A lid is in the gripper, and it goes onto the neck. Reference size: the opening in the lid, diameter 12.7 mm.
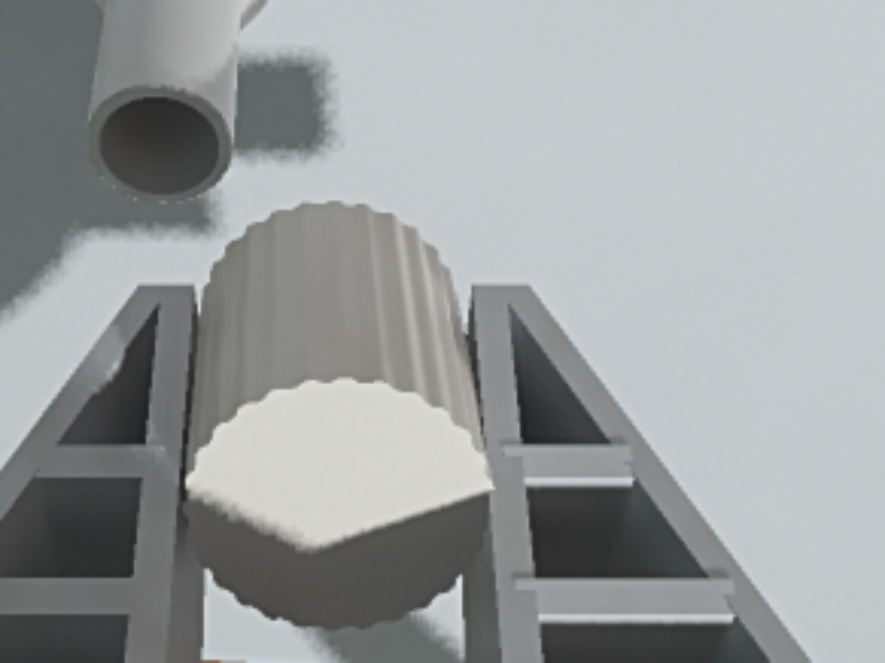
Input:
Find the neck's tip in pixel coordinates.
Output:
(159, 147)

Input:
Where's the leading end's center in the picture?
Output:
(329, 318)

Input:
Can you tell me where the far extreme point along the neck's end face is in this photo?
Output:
(159, 204)

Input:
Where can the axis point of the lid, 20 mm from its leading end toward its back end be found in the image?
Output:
(337, 483)

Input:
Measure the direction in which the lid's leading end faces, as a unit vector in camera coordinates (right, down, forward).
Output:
[-0.01, -0.56, 0.83]

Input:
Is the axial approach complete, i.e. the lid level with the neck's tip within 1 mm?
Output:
No

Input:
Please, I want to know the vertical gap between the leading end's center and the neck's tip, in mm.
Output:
14 mm

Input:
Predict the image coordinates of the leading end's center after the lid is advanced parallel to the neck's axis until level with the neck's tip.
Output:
(328, 194)

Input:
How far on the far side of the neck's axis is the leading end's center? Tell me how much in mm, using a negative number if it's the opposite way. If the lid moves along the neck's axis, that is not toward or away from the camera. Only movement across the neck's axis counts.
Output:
4

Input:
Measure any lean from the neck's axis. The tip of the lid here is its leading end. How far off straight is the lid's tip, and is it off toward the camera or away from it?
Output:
13.9°, away from the camera

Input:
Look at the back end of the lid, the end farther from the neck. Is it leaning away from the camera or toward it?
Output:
Toward it

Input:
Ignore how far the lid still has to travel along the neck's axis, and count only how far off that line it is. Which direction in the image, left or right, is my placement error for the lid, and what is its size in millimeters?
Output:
Right, 13 mm

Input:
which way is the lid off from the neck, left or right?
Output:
right
